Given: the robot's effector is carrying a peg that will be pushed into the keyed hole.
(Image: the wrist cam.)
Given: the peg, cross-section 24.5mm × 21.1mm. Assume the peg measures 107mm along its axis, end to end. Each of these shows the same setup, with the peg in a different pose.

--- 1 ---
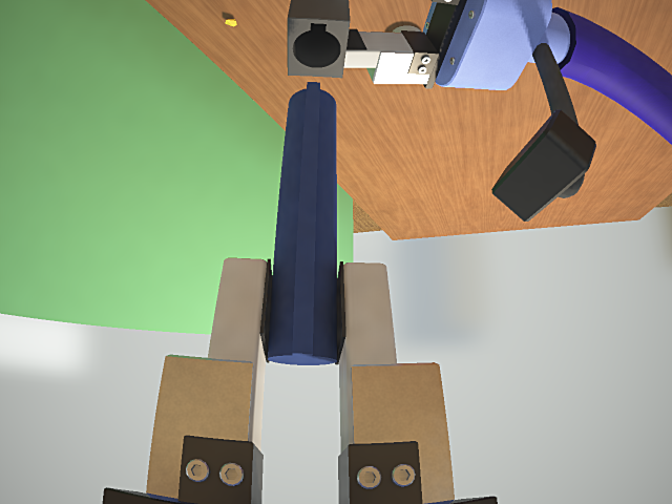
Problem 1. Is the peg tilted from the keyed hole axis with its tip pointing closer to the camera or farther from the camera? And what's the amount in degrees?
0 degrees
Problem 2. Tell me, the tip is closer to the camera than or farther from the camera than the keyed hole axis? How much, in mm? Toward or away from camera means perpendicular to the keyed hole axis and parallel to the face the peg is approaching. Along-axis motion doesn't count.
11.0 mm farther
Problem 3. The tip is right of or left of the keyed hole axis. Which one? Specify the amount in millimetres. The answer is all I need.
0.5 mm left
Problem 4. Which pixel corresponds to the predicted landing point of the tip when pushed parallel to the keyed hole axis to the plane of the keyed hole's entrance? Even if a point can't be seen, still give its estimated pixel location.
(314, 67)

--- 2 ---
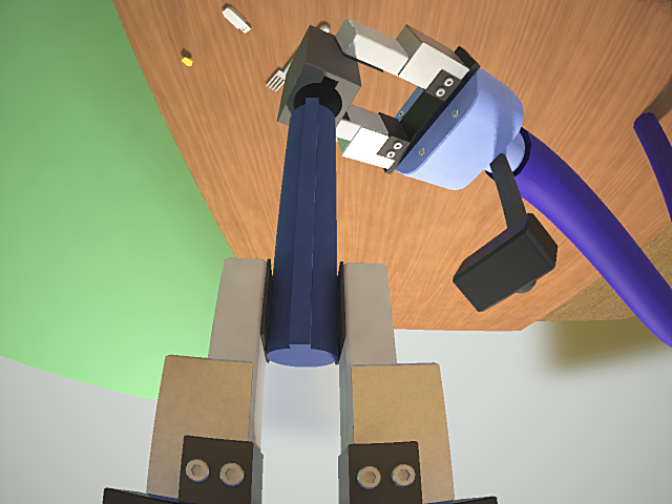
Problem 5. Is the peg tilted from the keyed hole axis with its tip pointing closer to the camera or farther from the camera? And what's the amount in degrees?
6 degrees closer
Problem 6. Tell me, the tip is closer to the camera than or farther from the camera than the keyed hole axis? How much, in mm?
5.9 mm farther
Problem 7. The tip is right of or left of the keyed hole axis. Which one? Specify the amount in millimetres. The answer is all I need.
2.1 mm left
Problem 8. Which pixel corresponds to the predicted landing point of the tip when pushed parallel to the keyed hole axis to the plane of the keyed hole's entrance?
(312, 114)

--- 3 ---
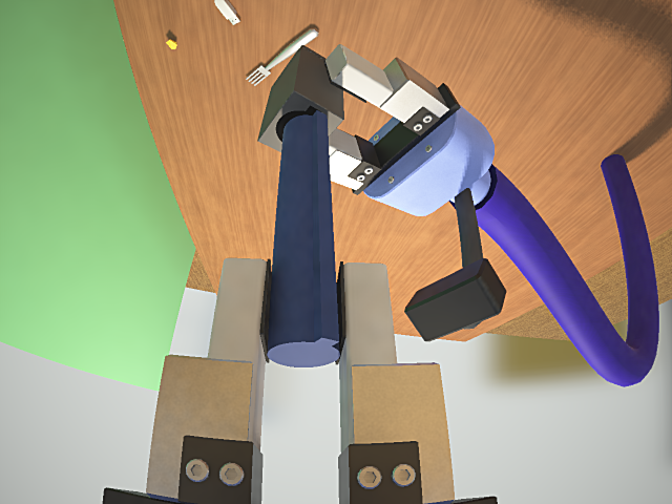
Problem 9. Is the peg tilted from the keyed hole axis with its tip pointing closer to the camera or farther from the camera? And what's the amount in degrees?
1 degree farther
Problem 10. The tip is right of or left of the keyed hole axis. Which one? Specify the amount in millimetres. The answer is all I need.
3.2 mm right
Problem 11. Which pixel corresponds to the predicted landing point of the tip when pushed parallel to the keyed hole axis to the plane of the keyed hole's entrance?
(306, 130)

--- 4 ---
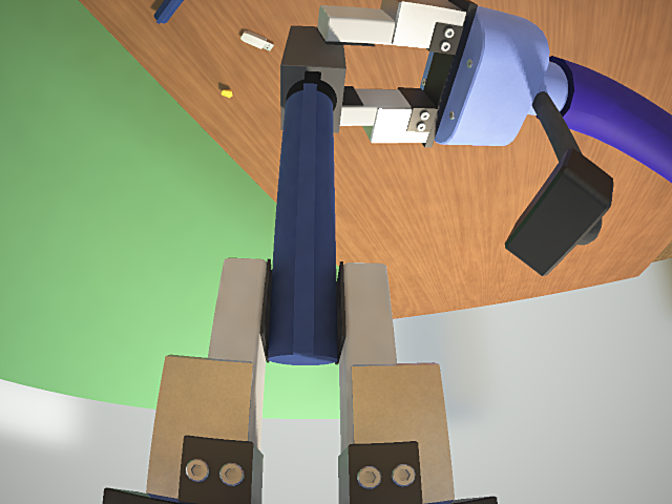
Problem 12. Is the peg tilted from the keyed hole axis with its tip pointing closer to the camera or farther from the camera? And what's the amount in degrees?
12 degrees closer
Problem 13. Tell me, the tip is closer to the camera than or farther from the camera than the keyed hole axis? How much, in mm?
1.8 mm farther
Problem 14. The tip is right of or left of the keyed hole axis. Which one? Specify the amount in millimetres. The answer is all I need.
0.9 mm left
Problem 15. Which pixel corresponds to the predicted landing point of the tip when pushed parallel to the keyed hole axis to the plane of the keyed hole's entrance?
(309, 103)

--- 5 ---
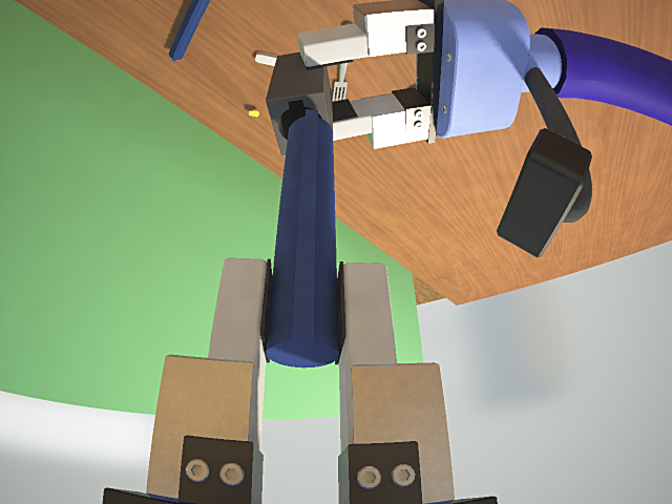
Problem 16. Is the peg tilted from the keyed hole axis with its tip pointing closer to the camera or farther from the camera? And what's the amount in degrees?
0 degrees
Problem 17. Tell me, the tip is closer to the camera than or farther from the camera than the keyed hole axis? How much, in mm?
1.4 mm closer
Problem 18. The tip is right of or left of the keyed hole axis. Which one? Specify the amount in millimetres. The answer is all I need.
4.9 mm right
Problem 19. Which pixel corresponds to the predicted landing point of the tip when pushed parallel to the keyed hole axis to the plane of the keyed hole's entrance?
(311, 124)
